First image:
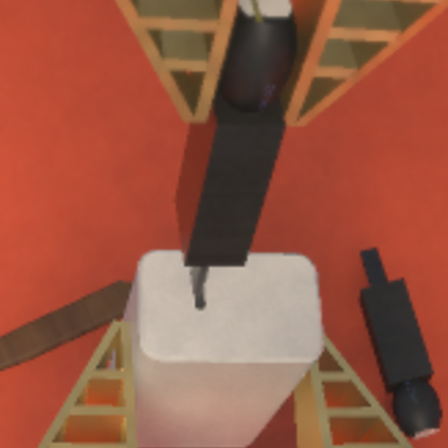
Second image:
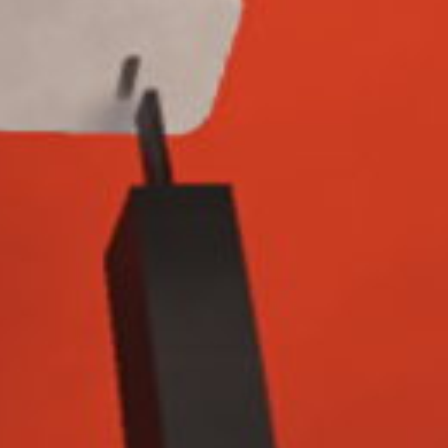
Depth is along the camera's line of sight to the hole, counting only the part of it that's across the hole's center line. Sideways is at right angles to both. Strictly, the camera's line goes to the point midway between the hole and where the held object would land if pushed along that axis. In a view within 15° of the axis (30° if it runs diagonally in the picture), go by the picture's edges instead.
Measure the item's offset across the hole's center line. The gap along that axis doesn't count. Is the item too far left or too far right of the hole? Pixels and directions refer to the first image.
left
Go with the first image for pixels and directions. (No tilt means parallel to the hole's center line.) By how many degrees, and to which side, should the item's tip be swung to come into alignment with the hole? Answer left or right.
5 degrees, left
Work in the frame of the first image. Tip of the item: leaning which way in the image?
Right
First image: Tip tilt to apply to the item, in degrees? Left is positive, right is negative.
+5°
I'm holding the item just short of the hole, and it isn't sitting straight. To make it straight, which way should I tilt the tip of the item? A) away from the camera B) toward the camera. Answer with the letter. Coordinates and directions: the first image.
A
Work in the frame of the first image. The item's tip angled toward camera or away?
toward
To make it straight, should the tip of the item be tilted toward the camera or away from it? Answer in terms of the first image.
The tip should be tilted 11° away from the camera.
